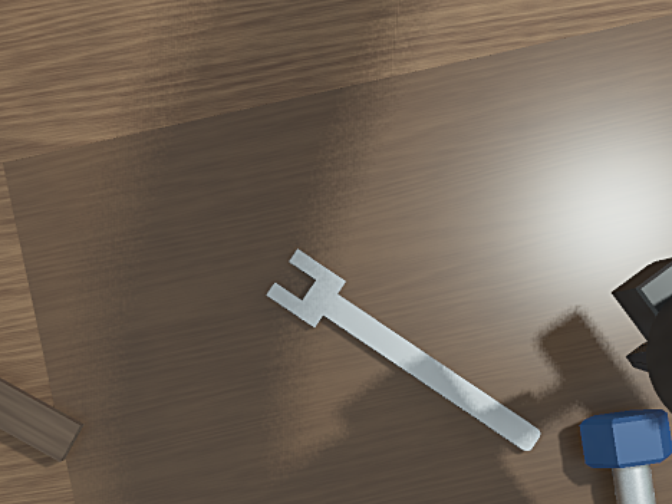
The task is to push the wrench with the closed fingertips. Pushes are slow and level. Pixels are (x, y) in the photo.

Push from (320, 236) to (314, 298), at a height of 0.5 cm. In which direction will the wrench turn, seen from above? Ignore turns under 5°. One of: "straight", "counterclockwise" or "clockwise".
counterclockwise
